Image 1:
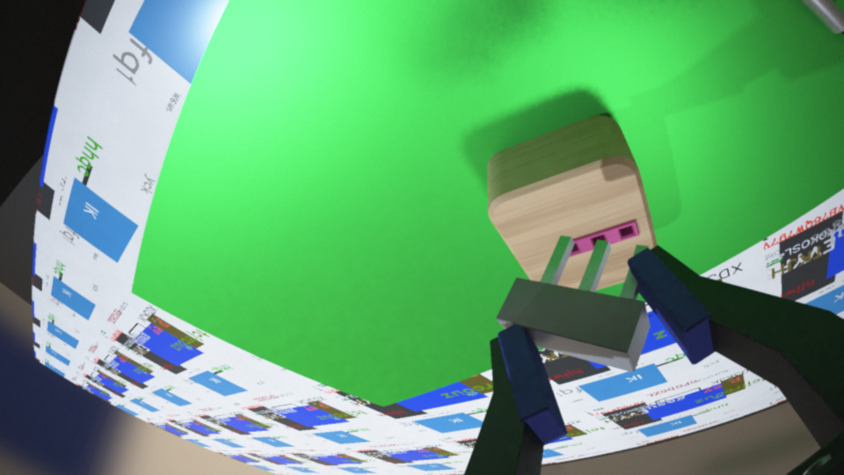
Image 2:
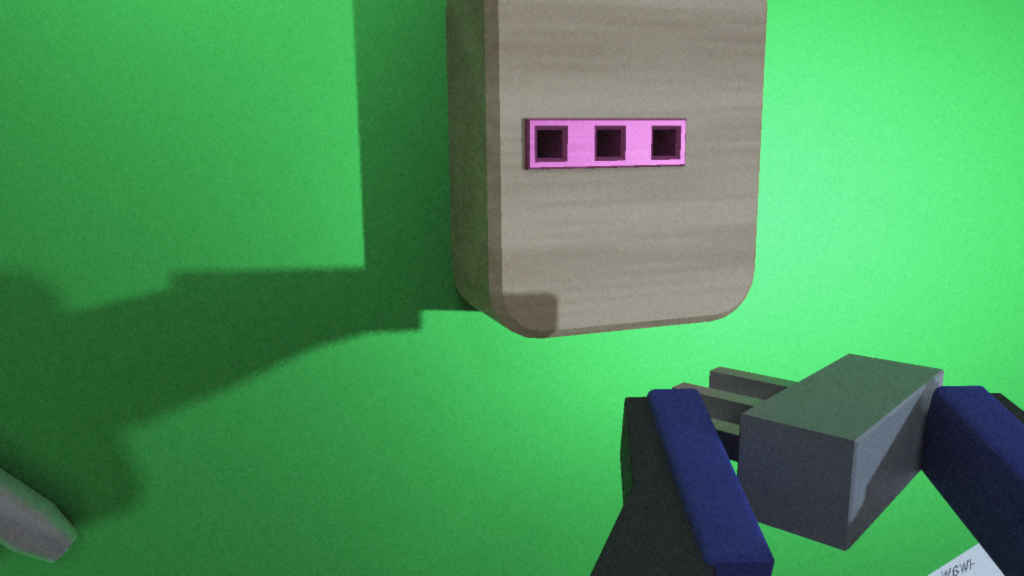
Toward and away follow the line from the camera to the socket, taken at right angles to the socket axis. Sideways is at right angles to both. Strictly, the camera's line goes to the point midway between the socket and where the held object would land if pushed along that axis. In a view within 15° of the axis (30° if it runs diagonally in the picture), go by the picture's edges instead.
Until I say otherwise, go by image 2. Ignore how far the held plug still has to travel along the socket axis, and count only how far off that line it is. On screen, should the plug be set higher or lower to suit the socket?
higher

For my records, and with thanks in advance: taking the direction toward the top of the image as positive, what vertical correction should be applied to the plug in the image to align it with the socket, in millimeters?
+38.4 mm

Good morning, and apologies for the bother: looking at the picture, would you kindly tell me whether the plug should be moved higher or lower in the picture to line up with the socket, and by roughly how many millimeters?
Higher, by 38.4 mm

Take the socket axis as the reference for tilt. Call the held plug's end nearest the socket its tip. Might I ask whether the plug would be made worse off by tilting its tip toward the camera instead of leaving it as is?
Yes

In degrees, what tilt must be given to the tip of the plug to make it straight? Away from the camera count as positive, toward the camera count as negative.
+28°

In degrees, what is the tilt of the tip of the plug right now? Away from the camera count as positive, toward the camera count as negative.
-28°
